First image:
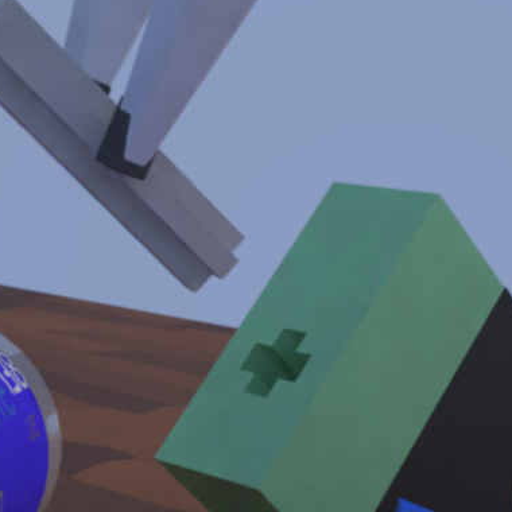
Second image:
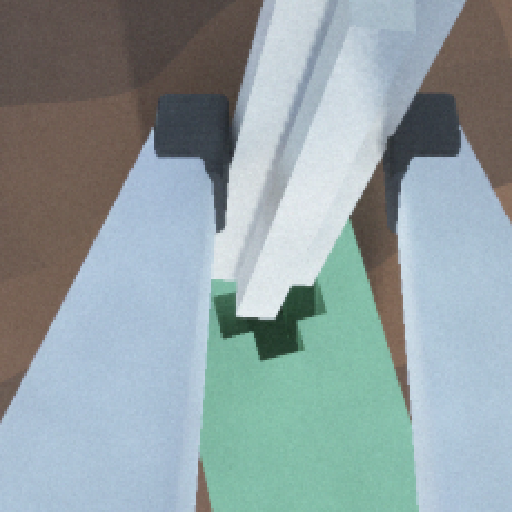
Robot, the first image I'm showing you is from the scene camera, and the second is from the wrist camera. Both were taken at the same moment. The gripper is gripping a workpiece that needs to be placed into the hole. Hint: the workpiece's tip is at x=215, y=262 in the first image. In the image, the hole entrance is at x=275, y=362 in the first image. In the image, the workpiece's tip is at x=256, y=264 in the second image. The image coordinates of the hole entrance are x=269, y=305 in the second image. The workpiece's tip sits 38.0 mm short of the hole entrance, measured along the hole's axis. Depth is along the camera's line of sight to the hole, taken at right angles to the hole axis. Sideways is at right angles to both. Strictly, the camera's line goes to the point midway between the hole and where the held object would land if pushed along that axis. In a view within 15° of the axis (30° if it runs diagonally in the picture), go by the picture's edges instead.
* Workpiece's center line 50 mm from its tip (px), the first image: x=83, y=129
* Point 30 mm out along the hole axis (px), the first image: x=216, y=295
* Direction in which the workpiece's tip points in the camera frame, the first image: [0.59, 0.63, 0.51]
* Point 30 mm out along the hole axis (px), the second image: x=264, y=251
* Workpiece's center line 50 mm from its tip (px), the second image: x=312, y=121
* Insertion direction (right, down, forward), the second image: [0.02, 0.39, 0.92]
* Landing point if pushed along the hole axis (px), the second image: x=264, y=330
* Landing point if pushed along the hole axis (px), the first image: x=290, y=348
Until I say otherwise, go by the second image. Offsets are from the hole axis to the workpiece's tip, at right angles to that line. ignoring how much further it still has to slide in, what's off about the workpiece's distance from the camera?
it's too close
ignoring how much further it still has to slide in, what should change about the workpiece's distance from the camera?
make it farther
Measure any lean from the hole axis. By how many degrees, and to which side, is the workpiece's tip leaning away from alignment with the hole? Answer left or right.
11 degrees, left
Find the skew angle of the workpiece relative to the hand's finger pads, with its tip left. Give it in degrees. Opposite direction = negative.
+11
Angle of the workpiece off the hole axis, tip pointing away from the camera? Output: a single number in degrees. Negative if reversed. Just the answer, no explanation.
0
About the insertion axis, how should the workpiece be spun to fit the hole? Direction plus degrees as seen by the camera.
CCW 15°
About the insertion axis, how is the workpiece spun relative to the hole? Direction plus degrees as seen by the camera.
CW 15°
